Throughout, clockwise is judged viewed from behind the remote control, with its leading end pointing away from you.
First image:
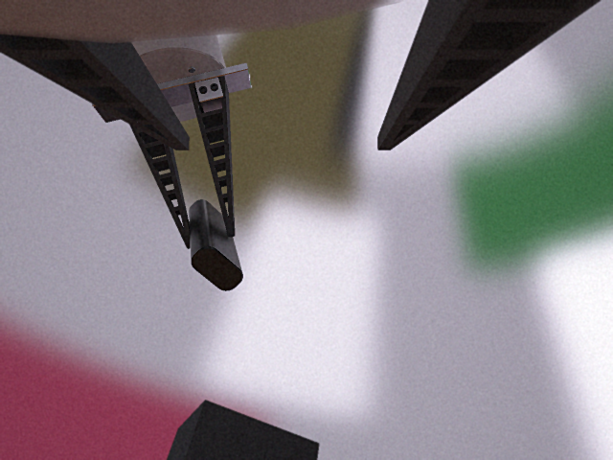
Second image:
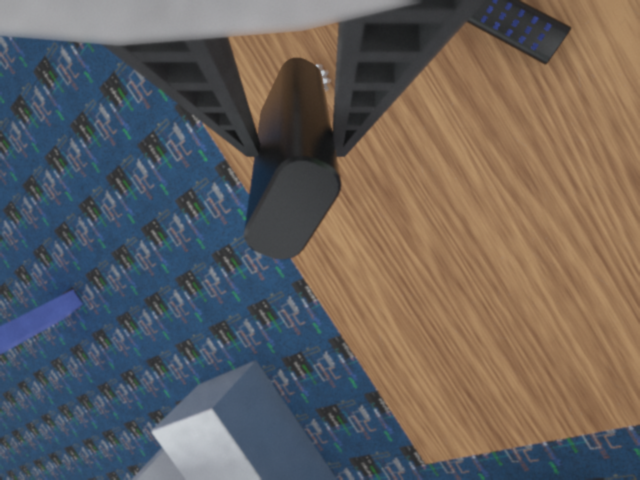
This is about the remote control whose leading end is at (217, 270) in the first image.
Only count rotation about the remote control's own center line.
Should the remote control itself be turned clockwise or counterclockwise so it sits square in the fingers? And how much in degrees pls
28.3° counterclockwise
